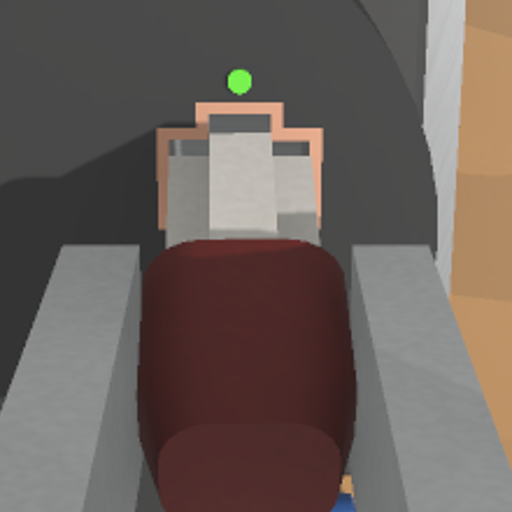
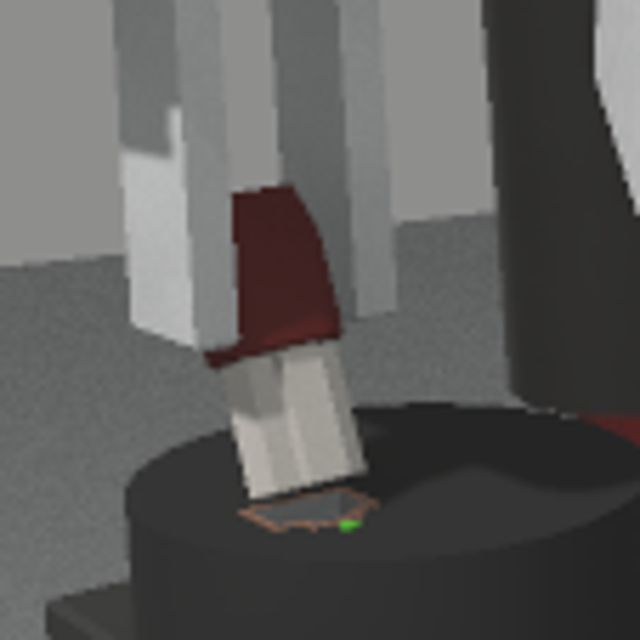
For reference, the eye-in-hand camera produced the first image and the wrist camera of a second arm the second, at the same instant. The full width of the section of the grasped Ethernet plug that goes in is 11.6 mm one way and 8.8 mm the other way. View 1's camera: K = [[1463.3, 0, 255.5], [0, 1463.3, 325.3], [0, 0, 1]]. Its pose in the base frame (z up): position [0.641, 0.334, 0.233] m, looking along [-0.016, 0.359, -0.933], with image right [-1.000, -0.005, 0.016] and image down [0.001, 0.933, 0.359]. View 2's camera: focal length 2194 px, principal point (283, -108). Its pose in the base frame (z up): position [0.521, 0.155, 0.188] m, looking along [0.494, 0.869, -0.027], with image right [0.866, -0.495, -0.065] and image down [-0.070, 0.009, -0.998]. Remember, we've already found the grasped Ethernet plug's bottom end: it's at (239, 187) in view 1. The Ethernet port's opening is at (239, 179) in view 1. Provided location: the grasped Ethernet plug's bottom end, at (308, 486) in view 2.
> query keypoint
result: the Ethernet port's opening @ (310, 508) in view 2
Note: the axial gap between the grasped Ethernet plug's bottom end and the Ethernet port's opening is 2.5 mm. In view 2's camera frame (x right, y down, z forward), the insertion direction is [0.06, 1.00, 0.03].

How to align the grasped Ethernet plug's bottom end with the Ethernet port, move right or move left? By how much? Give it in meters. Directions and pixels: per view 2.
0.0000 m
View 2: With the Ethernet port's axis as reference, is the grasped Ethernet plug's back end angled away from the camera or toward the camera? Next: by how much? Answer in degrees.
Away, 17°
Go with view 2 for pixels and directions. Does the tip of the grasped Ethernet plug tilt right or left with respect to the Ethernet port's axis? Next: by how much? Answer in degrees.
Right, 10°
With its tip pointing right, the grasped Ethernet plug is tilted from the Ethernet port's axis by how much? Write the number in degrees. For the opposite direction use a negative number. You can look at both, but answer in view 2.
10
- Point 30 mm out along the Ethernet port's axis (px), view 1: (241, 301)
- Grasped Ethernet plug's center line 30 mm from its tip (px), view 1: (248, 444)
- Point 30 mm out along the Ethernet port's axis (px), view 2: (293, 242)
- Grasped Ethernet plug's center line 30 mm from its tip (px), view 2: (245, 225)
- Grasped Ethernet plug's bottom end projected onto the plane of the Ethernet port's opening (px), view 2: (310, 508)
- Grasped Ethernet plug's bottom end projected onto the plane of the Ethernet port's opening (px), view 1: (239, 179)
